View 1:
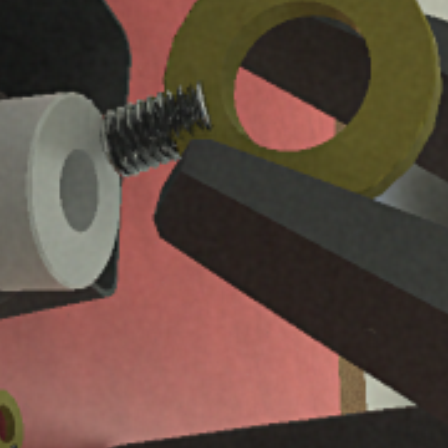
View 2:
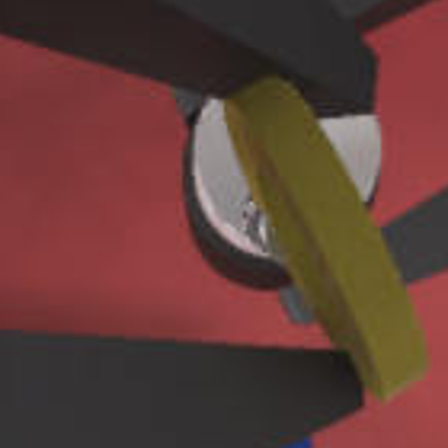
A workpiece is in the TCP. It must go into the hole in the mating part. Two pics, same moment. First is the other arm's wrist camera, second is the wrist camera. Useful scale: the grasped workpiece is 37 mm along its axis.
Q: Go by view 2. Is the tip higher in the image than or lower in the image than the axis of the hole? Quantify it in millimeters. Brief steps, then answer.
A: Tip at (276, 213), hole at (287, 148)
Gap along the axis ≈ 1.8 mm
Pushed straight in, it lands at (275, 215)
Its miss has a component of 67.7 px down in the image
Scale that way ≈ 9.49 px/mm
Offset = 67.7 / 9.49 = 7.1 mm
Answer: Lower, 7.1 mm
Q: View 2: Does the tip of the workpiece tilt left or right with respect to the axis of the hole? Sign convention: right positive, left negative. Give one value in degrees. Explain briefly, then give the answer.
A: Tip at (276, 213)
30 mm back along its center line: (341, 251)
If it were straight, that would be at (296, 162)
The difference has a component of 50.6 px right
At about 11.73 px/mm, that's 50.6 / 11.73 = 4.3 mm
Its back end leans asin(4.3 / 30) = 8° that way, so its tip points left
Answer: -8
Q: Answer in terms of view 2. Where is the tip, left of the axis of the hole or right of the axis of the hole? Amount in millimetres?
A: Left, 0.8 mm
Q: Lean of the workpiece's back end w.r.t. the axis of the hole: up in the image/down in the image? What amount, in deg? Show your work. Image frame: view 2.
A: Tip at (276, 213)
30 mm back along its center line: (341, 251)
If it were straight, that would be at (296, 162)
The difference has a component of 84.5 px down in the image
At about 12.39 px/mm, that's 84.5 / 12.39 = 6.8 mm
Its back end leans asin(6.8 / 30) = 13° that way, so its tip points up in the image
Answer: Down, 13°
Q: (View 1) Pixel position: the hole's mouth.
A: (79, 190)
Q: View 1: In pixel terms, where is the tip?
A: (115, 146)
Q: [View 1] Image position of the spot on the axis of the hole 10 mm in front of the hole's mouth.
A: (163, 185)
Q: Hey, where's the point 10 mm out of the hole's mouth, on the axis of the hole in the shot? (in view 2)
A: (294, 129)
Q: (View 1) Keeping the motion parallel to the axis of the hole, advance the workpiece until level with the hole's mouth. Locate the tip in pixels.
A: (100, 147)
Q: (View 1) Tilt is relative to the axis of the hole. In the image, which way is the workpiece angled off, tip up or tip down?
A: Tip down
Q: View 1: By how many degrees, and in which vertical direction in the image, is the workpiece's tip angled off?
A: 15° down
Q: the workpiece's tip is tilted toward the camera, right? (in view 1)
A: yes
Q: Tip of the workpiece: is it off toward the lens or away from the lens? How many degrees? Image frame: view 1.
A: Toward the lens, 3°
